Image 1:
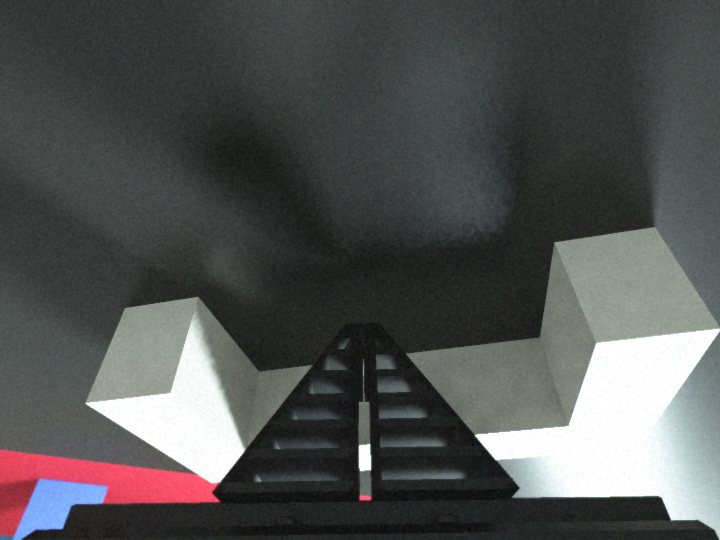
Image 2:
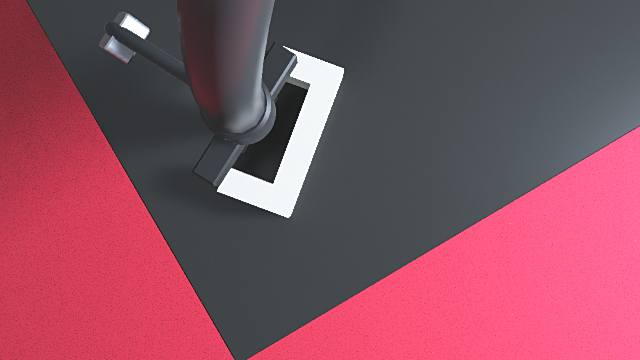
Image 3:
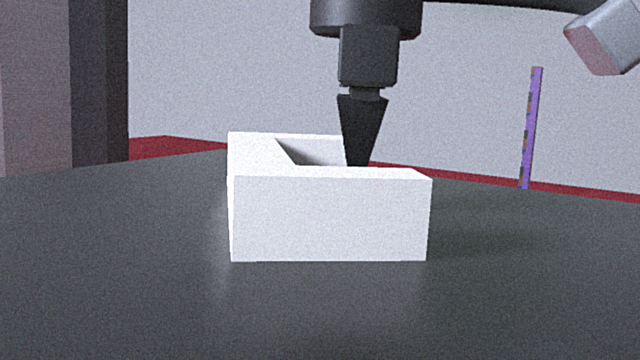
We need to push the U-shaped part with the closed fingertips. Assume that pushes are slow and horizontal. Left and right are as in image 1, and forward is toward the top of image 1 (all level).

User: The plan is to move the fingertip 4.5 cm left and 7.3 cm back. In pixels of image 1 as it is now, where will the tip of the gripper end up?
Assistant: (256, 423)

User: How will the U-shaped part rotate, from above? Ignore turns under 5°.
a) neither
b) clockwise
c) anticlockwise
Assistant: c

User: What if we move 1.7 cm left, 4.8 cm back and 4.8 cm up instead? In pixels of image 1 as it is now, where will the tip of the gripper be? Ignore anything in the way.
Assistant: (310, 537)

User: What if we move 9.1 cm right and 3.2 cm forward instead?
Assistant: (717, 255)
